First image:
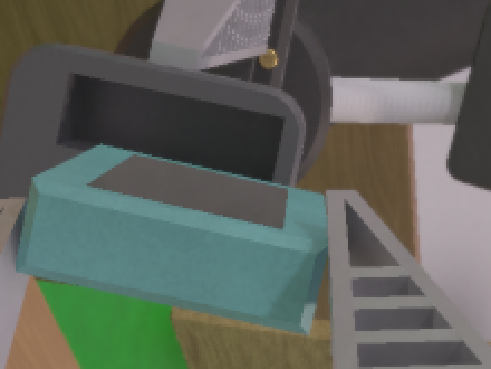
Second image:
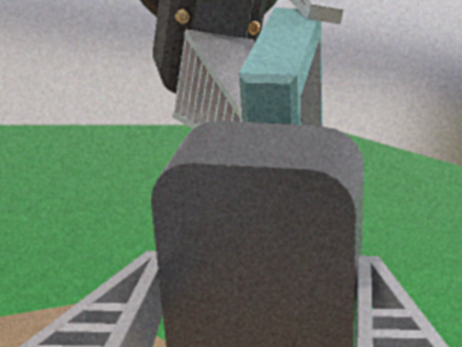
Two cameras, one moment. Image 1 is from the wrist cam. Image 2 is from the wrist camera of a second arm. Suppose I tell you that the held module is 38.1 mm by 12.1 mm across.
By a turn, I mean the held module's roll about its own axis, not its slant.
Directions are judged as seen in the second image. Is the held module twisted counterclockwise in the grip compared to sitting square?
yes
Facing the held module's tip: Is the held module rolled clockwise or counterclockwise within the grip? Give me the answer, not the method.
counterclockwise
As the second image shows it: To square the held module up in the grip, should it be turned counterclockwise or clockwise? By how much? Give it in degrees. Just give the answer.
14° clockwise
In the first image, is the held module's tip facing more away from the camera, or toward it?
away
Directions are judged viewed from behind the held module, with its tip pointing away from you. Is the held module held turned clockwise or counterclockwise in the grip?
clockwise
